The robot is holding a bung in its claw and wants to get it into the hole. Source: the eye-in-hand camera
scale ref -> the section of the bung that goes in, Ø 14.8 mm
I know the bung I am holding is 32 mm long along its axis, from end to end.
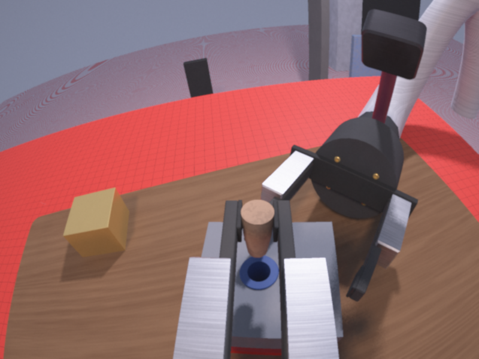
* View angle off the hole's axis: 27.2 degrees

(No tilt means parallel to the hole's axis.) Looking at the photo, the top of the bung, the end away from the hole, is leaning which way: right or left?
right

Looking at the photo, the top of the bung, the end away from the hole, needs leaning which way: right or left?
left
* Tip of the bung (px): (257, 249)
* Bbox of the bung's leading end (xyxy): [247, 241, 267, 257]
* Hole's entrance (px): (258, 271)
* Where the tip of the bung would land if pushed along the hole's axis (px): (260, 272)

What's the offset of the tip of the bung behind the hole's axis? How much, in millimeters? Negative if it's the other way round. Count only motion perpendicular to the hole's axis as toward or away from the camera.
-0.9
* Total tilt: 4.6 degrees
